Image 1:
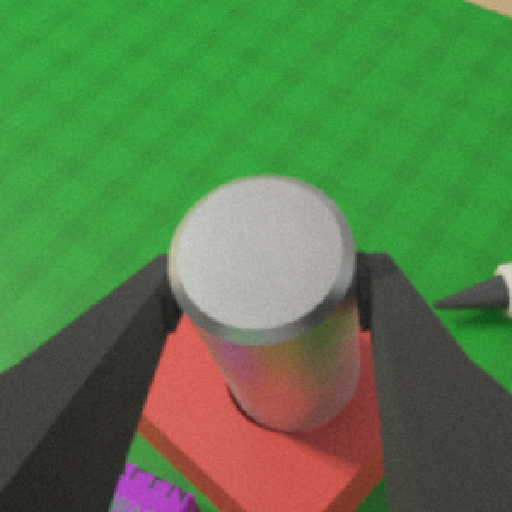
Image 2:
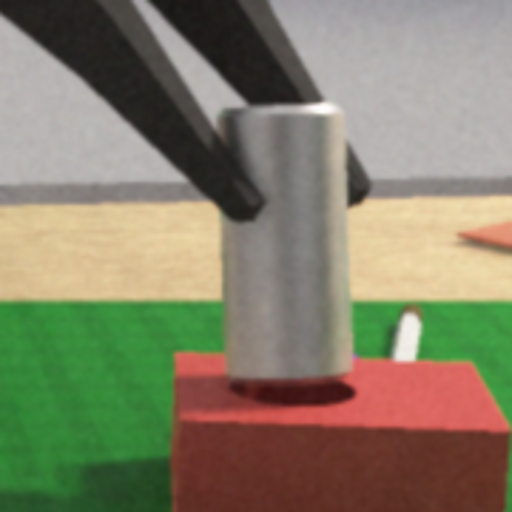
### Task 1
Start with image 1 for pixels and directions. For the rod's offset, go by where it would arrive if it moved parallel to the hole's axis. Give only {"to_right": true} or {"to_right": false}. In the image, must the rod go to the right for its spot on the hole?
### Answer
{"to_right": false}
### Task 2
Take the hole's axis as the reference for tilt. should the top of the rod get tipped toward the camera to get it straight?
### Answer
no
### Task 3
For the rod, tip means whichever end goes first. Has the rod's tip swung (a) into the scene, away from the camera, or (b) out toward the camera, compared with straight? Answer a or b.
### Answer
a
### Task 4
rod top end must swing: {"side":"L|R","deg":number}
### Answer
{"side":"R","deg":4}
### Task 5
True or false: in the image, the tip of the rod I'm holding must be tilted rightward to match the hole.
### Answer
False
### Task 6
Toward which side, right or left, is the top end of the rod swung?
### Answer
left
